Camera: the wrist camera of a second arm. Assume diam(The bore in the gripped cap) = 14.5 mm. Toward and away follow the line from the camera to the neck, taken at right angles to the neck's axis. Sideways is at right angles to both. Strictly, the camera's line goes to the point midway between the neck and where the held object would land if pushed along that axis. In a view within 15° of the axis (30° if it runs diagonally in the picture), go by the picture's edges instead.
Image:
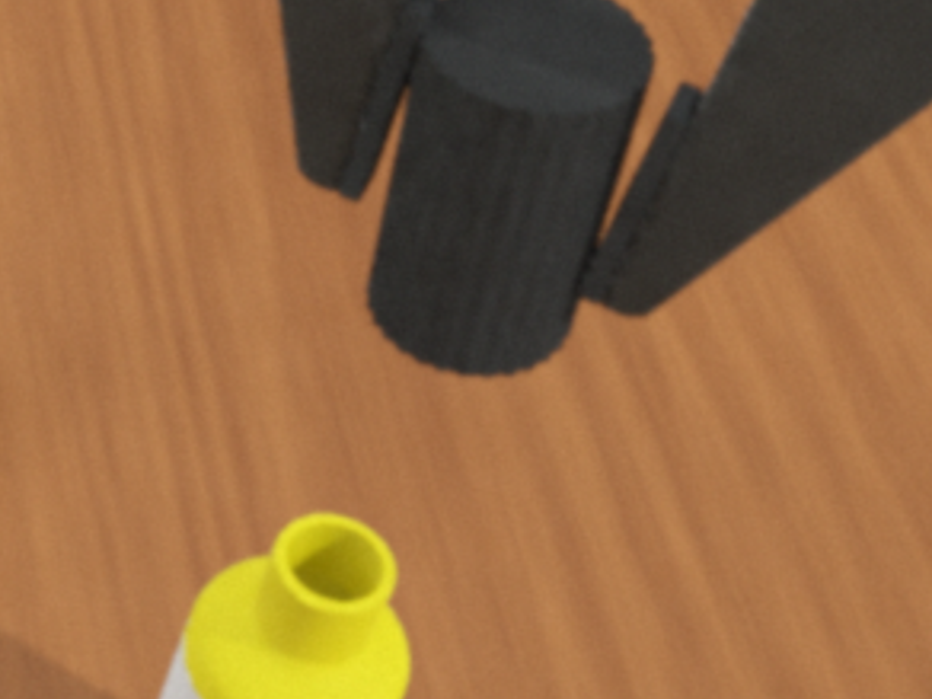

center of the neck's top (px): x=335, y=562
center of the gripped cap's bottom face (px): x=468, y=305
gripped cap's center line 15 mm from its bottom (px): x=504, y=171
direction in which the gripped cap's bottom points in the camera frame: [-0.02, 0.62, 0.79]
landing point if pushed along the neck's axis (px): x=347, y=580
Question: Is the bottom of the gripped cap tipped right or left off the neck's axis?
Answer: right
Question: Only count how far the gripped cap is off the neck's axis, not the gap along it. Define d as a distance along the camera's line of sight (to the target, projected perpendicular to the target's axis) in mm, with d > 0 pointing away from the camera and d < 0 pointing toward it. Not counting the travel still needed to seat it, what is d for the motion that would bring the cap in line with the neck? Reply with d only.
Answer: 2
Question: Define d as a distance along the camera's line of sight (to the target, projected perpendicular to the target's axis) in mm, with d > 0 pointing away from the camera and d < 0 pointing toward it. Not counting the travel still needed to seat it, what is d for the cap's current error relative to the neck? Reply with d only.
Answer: -2
